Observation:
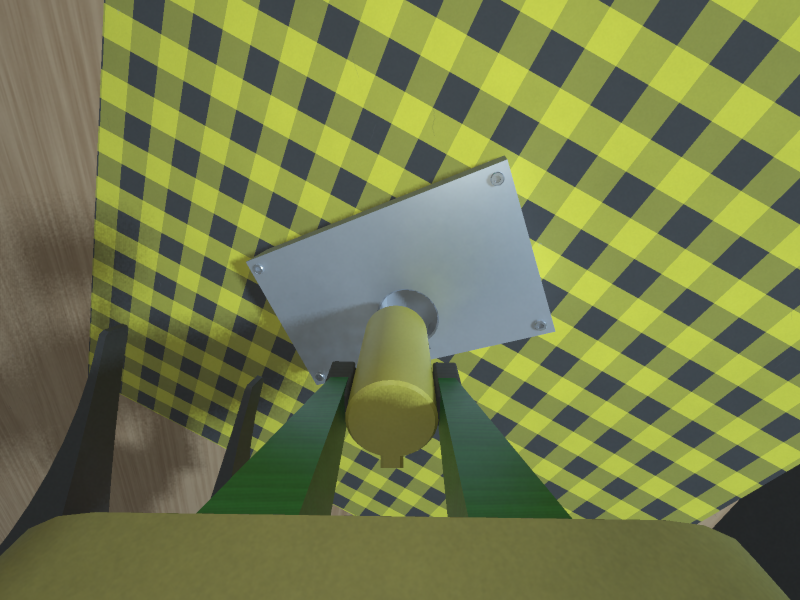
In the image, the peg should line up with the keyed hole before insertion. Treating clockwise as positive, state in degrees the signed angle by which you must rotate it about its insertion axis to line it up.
-22.2°
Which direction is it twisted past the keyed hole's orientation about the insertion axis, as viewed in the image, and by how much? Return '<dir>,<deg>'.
clockwise,22.2
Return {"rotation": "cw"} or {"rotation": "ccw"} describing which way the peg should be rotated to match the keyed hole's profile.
{"rotation": "ccw"}
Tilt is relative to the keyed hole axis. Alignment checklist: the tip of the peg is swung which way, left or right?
left
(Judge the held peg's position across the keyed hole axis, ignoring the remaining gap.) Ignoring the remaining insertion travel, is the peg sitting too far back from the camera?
Yes.
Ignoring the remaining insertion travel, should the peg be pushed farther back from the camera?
No.
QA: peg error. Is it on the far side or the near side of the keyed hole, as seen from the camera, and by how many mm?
Far side, 3 mm
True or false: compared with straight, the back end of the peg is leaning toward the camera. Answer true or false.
true
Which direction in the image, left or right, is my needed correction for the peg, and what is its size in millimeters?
Right, 2 mm
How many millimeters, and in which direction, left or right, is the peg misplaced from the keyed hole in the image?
2 mm, left
